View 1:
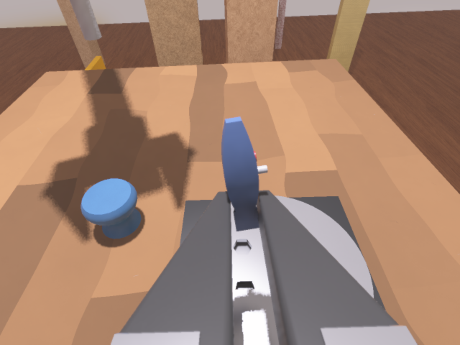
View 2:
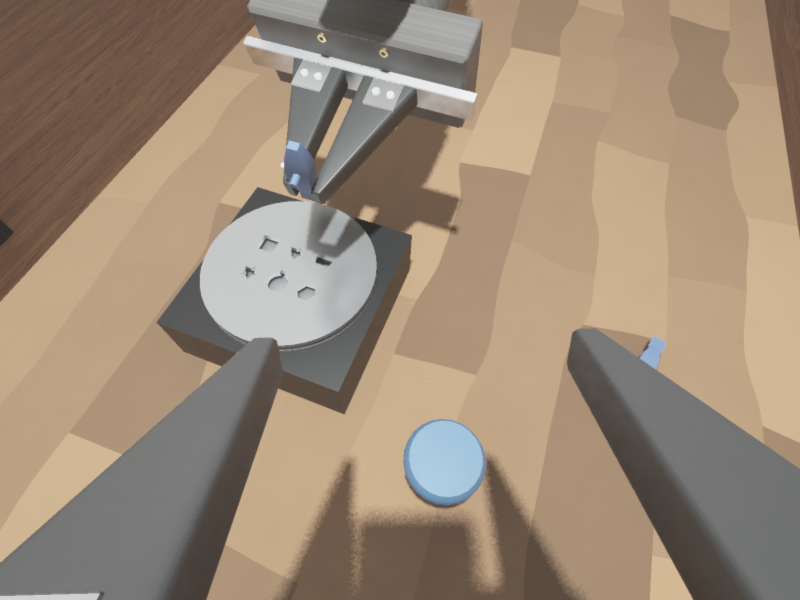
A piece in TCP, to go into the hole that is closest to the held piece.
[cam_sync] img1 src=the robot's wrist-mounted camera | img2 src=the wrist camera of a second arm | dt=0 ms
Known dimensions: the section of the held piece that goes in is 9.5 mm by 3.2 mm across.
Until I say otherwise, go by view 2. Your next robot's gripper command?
Tilt the piece's top 3° right and 15° farther from the camera, pivoting on its leading end. Roll it 5° clockwise, as seen from its top. Then push it straight in.
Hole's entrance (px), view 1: [244, 285]
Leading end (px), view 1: [247, 227]
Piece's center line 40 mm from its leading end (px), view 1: [235, 137]
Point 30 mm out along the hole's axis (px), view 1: [245, 260]
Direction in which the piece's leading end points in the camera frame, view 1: [0.13, 0.85, 0.51]
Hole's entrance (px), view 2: [323, 262]
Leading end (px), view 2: [309, 197]
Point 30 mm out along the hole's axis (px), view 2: [316, 232]
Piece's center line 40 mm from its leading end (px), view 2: [295, 153]
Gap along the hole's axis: 59 mm
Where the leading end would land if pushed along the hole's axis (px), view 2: [323, 262]
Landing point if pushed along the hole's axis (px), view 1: [244, 284]
